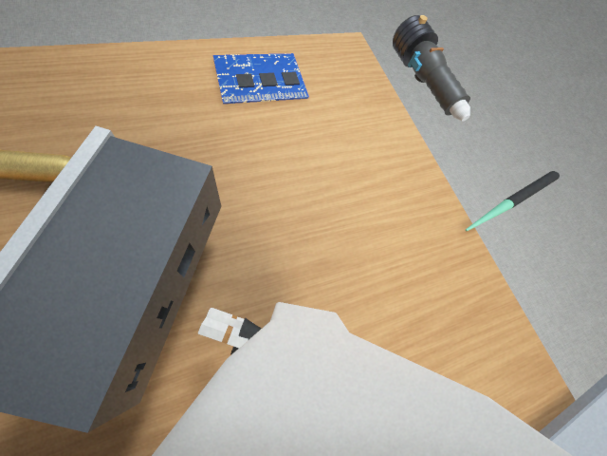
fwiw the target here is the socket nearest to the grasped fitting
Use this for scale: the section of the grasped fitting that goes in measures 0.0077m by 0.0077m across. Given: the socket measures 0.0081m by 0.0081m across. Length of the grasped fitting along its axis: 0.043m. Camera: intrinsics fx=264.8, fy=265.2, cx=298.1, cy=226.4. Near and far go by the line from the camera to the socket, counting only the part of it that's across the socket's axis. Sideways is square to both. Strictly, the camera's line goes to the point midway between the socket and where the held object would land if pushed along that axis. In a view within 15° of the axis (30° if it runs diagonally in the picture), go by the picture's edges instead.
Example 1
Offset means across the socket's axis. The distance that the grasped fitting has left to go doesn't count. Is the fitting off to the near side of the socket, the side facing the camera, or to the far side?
far
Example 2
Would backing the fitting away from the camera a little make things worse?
Yes
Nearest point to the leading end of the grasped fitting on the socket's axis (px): (201, 323)
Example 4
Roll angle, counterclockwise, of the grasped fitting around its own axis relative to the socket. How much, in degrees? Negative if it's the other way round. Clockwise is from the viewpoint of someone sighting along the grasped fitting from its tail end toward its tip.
24.2
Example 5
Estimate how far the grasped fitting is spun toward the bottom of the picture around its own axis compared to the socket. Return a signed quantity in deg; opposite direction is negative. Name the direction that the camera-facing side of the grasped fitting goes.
24.2
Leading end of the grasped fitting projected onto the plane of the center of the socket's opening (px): (165, 313)
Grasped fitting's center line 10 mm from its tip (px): (234, 334)
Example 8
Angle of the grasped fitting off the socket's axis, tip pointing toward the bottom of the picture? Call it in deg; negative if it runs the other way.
-4.2
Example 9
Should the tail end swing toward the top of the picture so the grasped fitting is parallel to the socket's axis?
Yes
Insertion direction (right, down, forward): [-0.96, -0.28, -0.05]
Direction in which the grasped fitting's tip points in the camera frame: [-0.92, -0.37, -0.10]
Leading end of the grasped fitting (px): (203, 323)
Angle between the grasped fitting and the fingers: 96.0°
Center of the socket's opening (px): (163, 313)
